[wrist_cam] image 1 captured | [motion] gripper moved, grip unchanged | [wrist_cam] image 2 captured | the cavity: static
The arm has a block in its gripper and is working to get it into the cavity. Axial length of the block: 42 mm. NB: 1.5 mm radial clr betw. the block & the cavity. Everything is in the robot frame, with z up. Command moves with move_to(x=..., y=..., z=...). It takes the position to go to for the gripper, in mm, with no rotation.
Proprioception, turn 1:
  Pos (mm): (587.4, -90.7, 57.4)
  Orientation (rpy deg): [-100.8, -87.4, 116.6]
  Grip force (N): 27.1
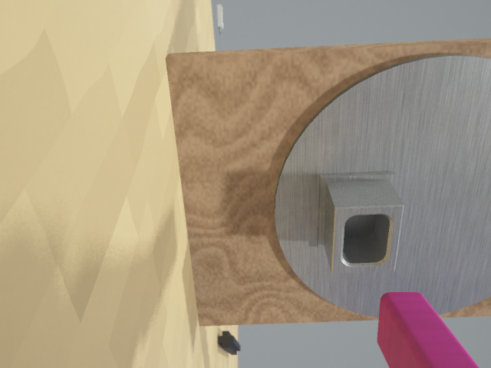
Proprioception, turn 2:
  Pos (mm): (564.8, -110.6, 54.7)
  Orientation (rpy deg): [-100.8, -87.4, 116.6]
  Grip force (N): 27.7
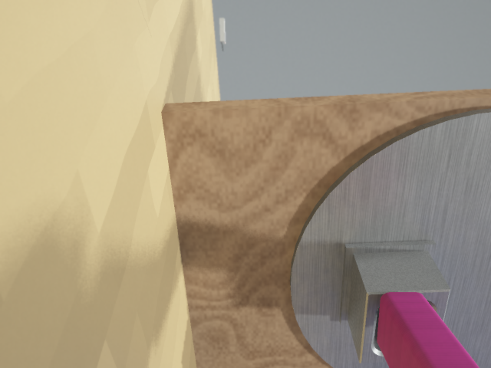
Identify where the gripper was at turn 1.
(587.4, -90.7, 57.4)
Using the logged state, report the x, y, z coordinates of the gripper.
(564.8, -110.6, 54.7)
